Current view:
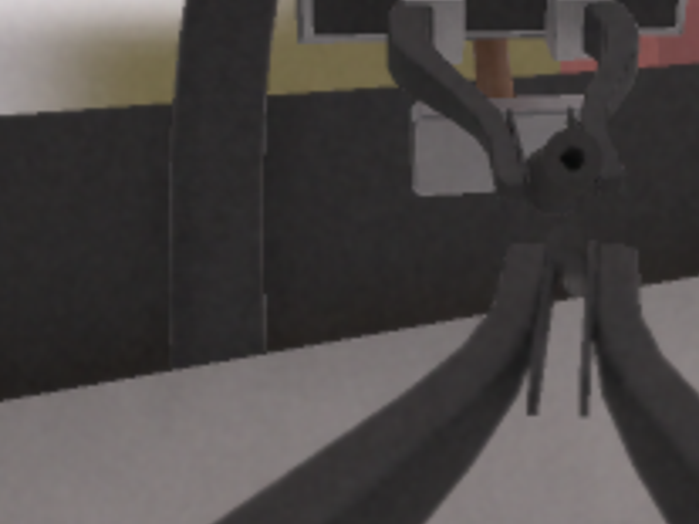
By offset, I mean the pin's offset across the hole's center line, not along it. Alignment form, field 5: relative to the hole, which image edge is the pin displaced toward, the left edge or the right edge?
Left edge

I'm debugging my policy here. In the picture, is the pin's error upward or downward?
Downward

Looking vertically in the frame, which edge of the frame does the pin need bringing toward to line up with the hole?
The top edge

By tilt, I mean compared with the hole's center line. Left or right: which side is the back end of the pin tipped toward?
Left

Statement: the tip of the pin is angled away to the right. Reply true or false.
true
